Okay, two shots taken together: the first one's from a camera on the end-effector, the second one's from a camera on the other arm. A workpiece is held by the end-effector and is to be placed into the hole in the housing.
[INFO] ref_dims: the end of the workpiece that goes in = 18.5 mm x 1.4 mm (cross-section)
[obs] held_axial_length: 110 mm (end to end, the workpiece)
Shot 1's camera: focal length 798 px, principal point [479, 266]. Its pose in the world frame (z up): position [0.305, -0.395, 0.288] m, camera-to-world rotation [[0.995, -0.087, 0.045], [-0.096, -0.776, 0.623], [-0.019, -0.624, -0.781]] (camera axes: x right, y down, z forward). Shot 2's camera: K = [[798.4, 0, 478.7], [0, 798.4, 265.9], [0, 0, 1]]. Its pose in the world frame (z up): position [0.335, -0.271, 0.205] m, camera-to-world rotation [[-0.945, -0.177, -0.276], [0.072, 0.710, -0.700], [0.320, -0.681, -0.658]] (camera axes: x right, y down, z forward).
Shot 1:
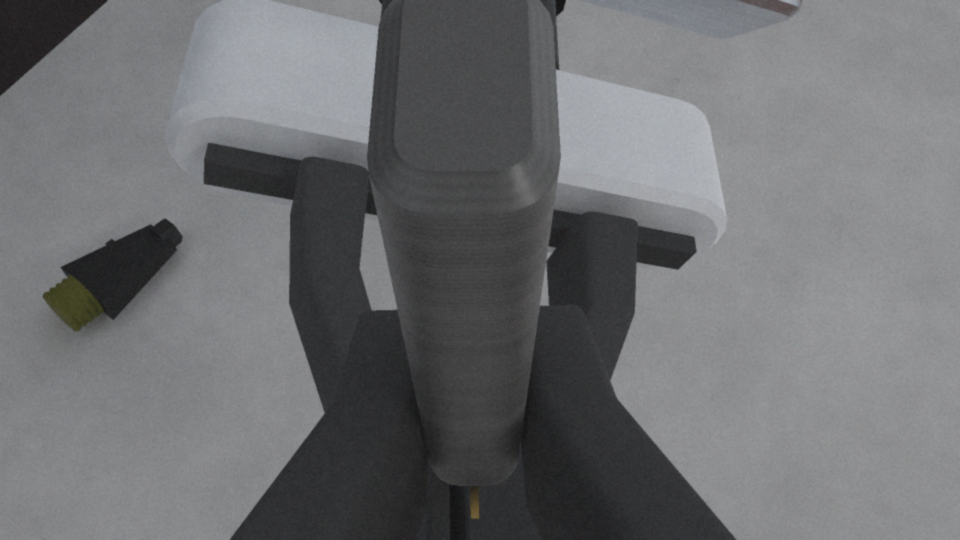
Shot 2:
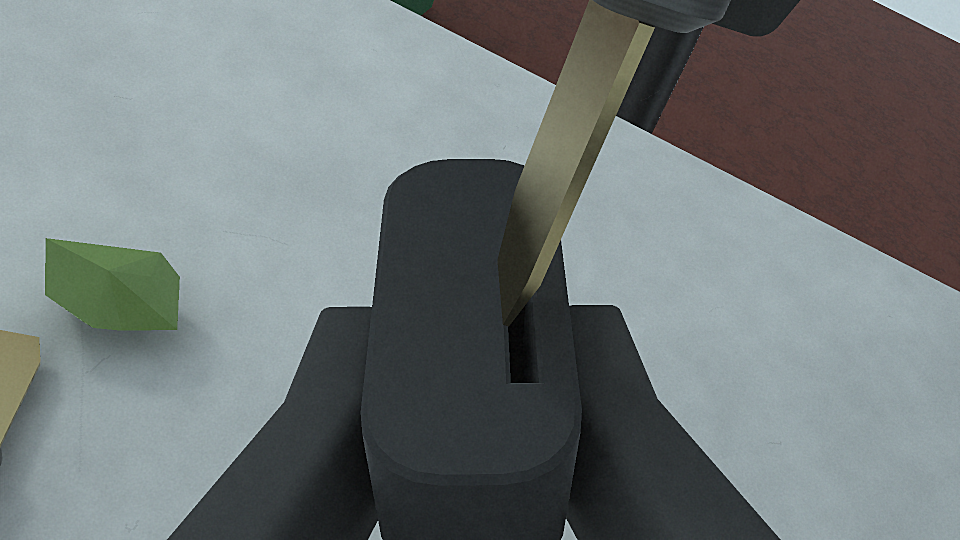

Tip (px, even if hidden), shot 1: [475, 477]
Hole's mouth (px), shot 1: [457, 491]
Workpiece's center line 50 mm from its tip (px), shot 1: [473, 382]
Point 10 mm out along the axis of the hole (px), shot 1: [473, 468]
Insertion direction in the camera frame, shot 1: [-0.30, 0.62, 0.73]
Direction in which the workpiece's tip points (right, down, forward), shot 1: [0.00, 0.49, 0.87]
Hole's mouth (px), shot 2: [520, 310]
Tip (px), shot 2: [502, 291]
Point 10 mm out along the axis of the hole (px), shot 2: [524, 249]
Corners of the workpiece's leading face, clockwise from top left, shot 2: [497, 260], [502, 261], [508, 326], [502, 325]
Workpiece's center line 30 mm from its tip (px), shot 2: [605, 42]
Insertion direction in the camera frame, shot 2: [0.00, 0.70, 0.71]
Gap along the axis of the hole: 4.5 mm
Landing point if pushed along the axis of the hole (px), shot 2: [501, 317]
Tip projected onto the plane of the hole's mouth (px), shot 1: [468, 487]

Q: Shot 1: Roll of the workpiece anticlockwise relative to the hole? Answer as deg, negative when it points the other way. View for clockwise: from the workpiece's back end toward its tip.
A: -0.8

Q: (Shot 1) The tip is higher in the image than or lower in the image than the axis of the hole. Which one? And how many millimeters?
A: Higher, 1.2 mm

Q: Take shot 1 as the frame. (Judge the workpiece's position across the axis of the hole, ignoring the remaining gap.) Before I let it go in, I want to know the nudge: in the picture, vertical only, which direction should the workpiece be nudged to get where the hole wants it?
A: Down

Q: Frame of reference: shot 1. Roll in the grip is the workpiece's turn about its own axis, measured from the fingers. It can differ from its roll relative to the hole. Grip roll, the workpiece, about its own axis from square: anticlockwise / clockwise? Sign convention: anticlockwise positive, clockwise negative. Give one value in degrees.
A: -1.9

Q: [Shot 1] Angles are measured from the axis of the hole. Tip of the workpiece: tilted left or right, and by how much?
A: Right by 17.2°

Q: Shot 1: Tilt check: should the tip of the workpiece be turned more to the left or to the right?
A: left

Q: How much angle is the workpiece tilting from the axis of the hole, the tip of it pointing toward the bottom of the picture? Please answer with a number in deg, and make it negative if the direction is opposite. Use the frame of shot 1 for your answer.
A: -11.4

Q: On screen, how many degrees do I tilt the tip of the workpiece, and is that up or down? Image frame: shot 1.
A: 11.4°, down

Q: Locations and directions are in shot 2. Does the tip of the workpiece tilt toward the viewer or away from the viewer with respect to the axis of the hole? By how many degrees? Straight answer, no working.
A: Toward, 12.5°

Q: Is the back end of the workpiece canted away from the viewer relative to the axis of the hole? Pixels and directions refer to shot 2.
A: Yes
